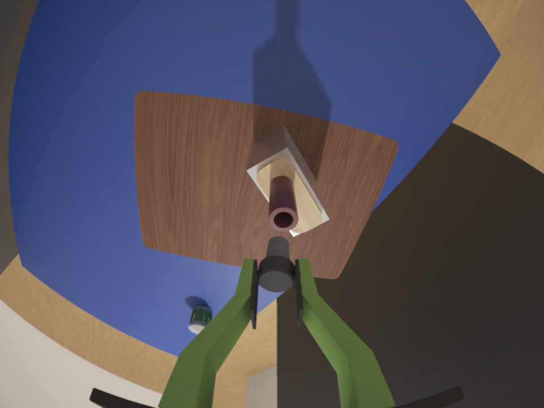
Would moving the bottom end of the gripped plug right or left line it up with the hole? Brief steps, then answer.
Tip at [278, 244], hole at [283, 220]
Gap along the axis ≈ 37.2 mm
Pushed straight in, it lands at [277, 209]
Its miss has a component of 5.2 px left
Scale that way ≈ 1.41 px/mm
Offset = 5.2 / 1.41 = 3.7 mm
So: right
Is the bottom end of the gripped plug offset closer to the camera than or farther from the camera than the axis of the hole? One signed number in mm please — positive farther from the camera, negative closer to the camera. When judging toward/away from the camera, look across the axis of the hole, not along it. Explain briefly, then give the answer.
Tip at [278, 244], hole at [283, 220]
Gap along the axis ≈ 37.2 mm
Pushed straight in, it lands at [277, 209]
Its miss has a component of 10.8 px closer to the camera
Scale that way ≈ 1.18 px/mm
Offset = 10.8 / 1.18 = 9.2 mm
So: -9.2
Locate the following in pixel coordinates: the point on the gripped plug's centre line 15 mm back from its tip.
[277, 262]
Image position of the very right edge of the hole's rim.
[293, 219]
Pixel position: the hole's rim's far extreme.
[283, 227]
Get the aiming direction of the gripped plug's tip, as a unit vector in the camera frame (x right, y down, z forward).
[0.07, -0.54, 0.84]
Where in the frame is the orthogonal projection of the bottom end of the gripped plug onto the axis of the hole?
[285, 255]
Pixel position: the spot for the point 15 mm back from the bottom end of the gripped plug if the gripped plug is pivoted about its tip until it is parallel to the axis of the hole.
[278, 262]
